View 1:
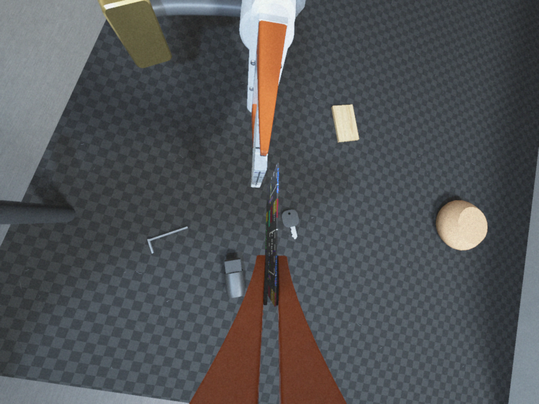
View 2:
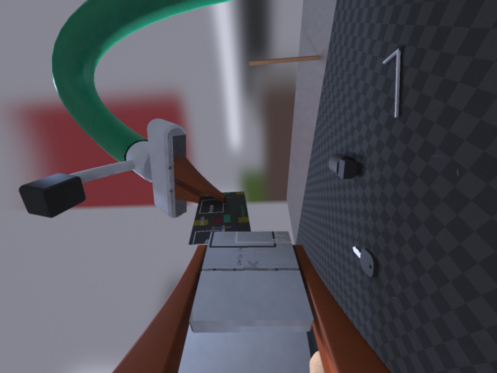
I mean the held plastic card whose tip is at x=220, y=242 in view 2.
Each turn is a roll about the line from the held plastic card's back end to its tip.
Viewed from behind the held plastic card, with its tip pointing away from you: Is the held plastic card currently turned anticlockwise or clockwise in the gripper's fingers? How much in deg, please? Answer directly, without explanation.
8° clockwise
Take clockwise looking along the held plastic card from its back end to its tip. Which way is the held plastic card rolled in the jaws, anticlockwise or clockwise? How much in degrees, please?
8° clockwise
